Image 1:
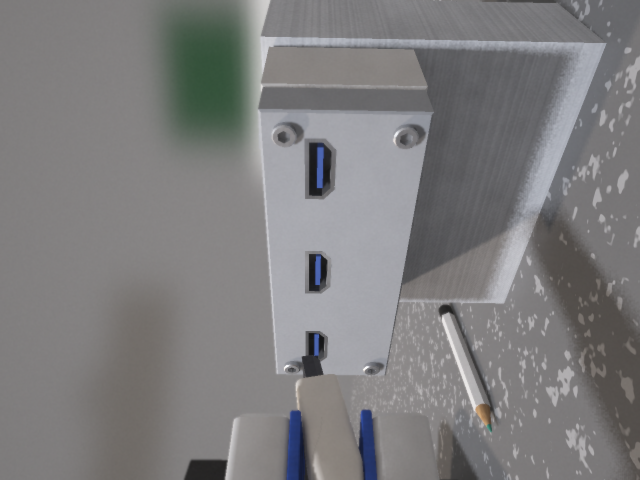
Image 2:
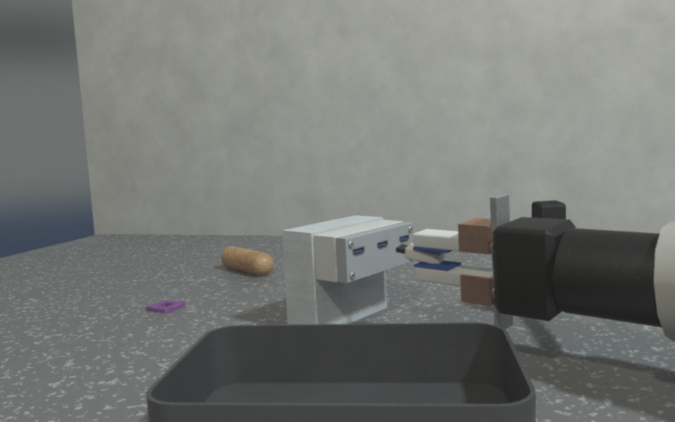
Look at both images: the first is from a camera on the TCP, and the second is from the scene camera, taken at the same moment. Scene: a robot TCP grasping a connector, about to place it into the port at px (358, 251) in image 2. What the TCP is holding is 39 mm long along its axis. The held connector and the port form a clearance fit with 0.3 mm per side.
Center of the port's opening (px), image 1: (316, 347)
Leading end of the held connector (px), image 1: (311, 375)
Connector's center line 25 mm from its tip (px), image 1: (330, 457)
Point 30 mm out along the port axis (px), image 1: (315, 436)
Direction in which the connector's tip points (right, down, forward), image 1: [-0.17, -0.44, 0.88]
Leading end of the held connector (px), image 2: (398, 248)
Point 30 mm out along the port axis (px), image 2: (387, 254)
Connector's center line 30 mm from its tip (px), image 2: (432, 255)
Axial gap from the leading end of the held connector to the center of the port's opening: 25.5 mm
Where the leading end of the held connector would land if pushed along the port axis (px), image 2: (374, 245)
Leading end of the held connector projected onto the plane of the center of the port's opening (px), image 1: (313, 300)

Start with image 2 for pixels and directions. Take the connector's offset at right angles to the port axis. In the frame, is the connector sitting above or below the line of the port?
Above

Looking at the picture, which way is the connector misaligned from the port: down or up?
Up

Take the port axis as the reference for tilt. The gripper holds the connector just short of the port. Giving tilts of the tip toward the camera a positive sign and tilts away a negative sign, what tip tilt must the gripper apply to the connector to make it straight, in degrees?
-16°

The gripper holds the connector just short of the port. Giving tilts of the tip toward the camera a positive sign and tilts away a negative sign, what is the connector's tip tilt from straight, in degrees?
+16°

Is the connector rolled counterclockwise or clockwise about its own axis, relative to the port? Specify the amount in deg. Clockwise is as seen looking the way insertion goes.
Counterclockwise, 2°

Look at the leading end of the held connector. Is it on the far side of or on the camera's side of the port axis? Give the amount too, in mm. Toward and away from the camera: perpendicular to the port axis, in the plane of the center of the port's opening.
Far side, 21.6 mm

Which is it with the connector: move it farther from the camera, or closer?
Move it closer to the camera, 21.6 mm.

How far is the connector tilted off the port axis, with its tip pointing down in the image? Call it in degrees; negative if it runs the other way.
-6

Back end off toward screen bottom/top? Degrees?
Toward screen bottom, 6°
